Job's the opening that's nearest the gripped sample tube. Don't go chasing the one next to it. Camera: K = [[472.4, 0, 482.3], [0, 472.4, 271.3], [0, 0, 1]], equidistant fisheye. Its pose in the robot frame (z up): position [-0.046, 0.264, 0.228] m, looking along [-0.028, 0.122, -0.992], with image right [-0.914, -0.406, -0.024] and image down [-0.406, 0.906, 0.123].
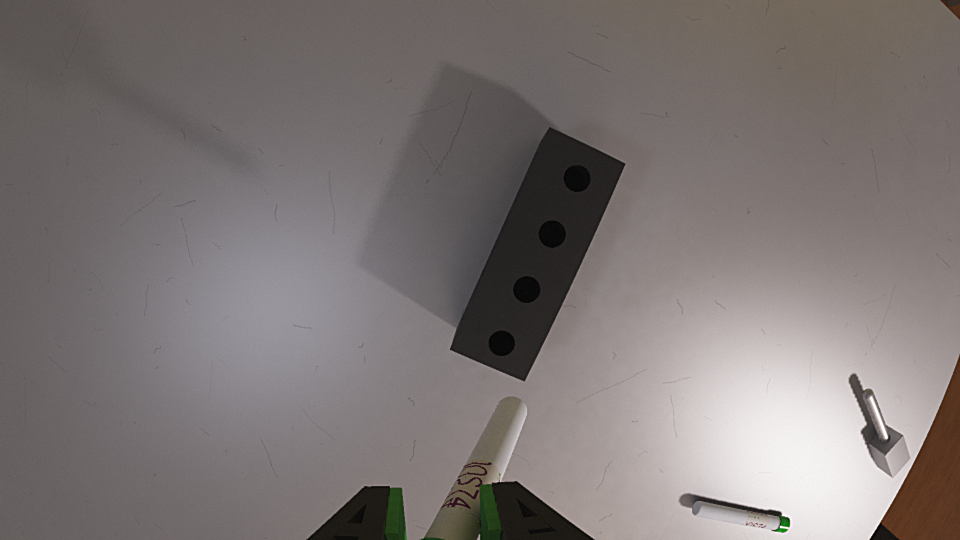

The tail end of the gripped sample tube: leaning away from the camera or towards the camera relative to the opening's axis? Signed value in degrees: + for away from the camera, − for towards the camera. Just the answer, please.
1

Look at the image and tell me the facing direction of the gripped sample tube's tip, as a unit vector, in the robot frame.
[-0.19, -0.12, -0.97]

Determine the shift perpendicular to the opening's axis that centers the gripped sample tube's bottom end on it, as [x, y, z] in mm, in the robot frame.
[4.7, -4.6, 0.0]

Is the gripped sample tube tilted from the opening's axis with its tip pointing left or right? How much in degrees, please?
Right, 13 degrees

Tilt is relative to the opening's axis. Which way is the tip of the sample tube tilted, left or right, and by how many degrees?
Right, 13 degrees

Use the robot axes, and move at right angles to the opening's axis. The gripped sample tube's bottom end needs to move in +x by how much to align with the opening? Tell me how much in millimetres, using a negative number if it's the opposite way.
4.7

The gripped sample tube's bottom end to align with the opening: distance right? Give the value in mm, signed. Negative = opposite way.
-1.9

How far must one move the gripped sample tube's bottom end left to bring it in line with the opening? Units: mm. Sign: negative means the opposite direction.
1.9

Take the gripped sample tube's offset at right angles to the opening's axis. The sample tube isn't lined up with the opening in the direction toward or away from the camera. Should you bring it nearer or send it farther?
Nearer

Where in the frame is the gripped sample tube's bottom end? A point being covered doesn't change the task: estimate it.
(512, 408)

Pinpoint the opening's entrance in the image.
(501, 343)

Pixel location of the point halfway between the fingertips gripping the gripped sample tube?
(442, 522)

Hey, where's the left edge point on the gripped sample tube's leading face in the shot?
(499, 408)

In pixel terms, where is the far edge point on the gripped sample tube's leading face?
(513, 421)

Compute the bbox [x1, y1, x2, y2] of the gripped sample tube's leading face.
[499, 396, 526, 421]

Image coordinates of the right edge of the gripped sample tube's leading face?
(526, 409)

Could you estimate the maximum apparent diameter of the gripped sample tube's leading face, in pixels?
27 px

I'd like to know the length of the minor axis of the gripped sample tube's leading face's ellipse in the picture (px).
24 px

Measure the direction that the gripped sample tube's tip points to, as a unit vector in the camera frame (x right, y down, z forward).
[0.25, -0.16, 0.96]

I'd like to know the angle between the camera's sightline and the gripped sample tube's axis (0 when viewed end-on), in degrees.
28 degrees

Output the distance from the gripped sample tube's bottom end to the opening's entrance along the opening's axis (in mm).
45.0 mm

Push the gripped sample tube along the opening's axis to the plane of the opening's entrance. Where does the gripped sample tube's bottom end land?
(508, 359)
